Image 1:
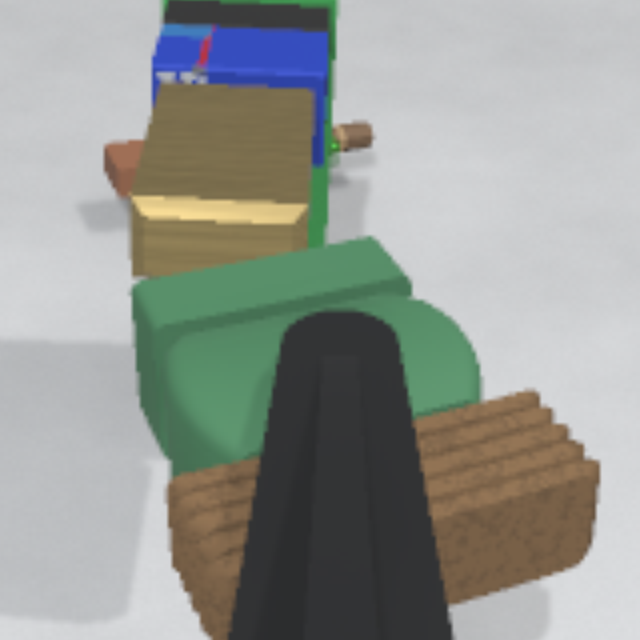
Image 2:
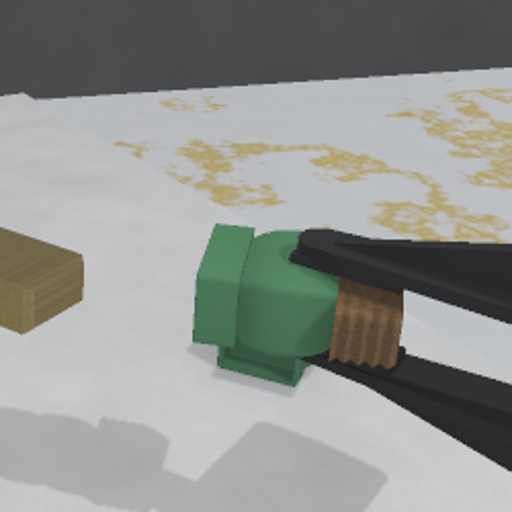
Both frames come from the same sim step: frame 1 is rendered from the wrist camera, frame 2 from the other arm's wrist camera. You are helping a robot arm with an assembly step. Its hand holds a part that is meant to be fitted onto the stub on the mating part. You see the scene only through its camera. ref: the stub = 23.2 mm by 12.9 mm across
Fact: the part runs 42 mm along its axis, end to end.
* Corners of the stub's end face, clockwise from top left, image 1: [143, 216], [292, 224], [290, 282], [144, 274]
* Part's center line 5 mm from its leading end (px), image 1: [274, 349]
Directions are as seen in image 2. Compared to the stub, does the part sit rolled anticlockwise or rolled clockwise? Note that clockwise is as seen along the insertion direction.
Anticlockwise
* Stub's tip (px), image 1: [217, 250]
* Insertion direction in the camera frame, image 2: [-0.78, -0.30, 0.55]
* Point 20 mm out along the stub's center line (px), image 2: [128, 321]
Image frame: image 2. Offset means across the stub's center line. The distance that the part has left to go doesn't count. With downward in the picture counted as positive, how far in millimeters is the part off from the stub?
-14.3 mm
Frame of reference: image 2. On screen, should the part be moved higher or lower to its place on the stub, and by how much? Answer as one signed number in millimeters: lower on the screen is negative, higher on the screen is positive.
-14.3 mm
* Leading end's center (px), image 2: [204, 281]
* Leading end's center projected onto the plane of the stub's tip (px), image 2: [78, 240]
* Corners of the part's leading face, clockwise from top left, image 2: [215, 221], [211, 286], [191, 344], [196, 275]
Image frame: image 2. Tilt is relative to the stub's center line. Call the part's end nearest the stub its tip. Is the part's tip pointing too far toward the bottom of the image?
Yes
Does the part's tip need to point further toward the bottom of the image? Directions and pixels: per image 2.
No
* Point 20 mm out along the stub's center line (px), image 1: [204, 336]
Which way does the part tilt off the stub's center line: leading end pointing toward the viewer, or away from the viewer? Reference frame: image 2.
Toward
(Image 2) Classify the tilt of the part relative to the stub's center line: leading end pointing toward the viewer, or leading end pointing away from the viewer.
Toward
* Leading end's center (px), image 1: [258, 324]
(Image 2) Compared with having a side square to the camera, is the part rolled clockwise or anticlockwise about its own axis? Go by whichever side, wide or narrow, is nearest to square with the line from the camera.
Anticlockwise
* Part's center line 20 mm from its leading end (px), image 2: [295, 292]
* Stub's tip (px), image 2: [59, 296]
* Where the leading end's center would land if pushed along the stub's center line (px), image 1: [273, 169]
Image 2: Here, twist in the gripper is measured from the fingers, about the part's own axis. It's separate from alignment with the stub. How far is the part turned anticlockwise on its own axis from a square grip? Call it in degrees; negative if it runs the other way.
0
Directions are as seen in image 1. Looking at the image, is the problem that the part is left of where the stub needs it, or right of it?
It's right of it.
